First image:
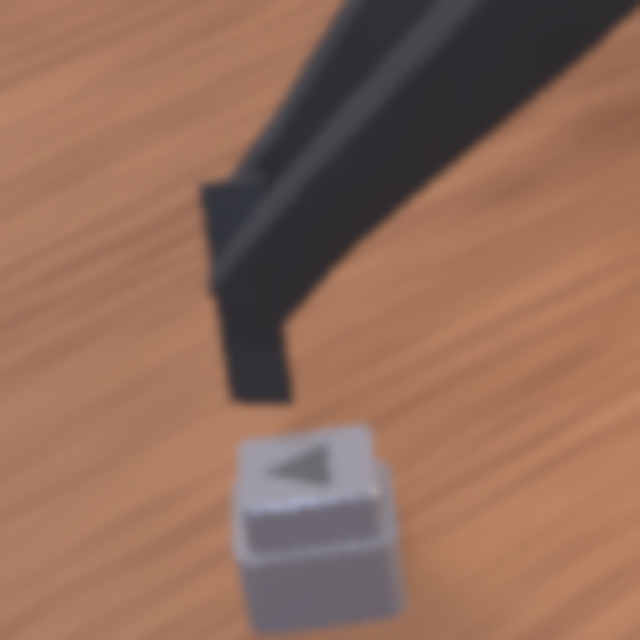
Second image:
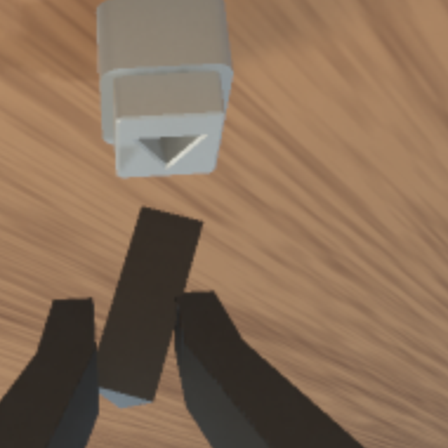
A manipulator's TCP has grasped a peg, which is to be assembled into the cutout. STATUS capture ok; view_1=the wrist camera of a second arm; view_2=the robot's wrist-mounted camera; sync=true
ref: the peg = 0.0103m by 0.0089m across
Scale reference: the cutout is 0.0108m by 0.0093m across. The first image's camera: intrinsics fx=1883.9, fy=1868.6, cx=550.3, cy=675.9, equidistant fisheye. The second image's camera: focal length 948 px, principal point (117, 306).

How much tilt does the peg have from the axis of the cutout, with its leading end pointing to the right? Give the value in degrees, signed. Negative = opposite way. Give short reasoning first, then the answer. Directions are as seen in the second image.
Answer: Leading end at (171, 221)
30 mm back along its center line: (121, 393)
If it were straight, that would be at (187, 400)
The difference has a component of 65.3 px to the left
At about 6.62 px/mm, that's 65.3 / 6.62 = 9.9 mm
Its tail end leans asin(9.9 / 30) = 19° that way, so its leading end points to the right
Answer: 19
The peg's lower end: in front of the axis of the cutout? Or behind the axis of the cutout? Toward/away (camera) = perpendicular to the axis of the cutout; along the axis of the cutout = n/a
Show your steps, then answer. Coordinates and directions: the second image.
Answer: The second image: leading end at (171, 221), cutout at (168, 148)
The first image: leading end at (272, 398), cutout at (306, 465)
Let g be the gap along the axis, d the offset away from the second image's camera, and s the offset to the right in the second image
s ≈ -0.5 mm
In the second image it looks 11.8 mm out along the axis: 0.87 g + 0.5 d = 11.8
In the first image it looks -3.0 mm across the axis (right is positive): -1.0 d + 0.05 s = -3.0
Solving: g = 11.9 mm, d = 3.0 mm
Answer: Behind
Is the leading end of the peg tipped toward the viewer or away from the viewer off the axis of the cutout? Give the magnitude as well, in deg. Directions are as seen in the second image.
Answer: Away, 2 degrees
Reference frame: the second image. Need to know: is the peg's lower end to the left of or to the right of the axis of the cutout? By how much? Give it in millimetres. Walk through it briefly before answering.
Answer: Leading end at (171, 221), cutout at (168, 148)
Gap along the axis ≈ 11.9 mm
Pushed straight in, it lands at (165, 157)
Its miss has a component of 3.3 px to the left
Scale that way ≈ 6.07 px/mm
Offset = 3.3 / 6.07 = 0.5 mm
Answer: Left, 0.5 mm
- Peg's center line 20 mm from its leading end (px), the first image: (252, 255)
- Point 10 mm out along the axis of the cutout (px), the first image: (296, 407)
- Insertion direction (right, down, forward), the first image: [0.05, 0.73, 0.68]
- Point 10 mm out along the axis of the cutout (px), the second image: (173, 202)
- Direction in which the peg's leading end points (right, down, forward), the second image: [0.27, -0.90, 0.34]
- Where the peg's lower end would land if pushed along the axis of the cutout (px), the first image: (284, 467)
